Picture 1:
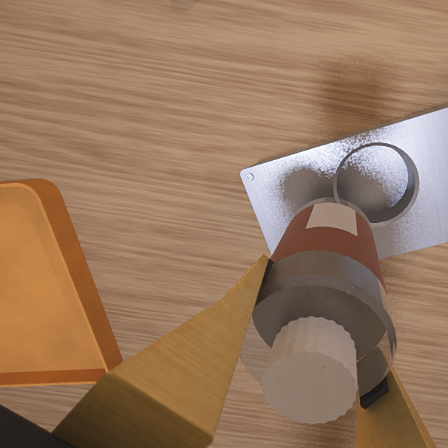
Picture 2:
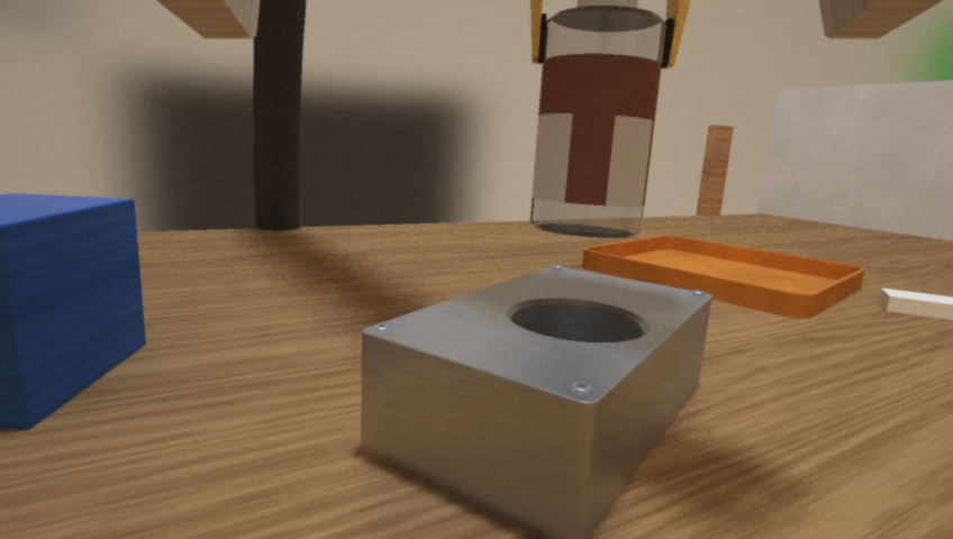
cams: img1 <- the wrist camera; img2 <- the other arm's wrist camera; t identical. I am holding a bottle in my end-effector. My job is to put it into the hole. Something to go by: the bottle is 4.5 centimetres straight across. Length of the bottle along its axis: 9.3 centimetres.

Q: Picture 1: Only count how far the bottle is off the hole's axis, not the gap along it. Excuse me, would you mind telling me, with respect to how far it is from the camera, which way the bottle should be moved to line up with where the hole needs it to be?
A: Nearer the camera

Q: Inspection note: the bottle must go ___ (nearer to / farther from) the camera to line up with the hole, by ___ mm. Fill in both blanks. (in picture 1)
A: Nearer to, 16.9 mm

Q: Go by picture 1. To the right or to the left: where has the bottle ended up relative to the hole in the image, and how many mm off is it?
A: To the left, 29.9 mm

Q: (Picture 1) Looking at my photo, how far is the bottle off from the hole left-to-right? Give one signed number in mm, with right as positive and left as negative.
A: -29.9 mm
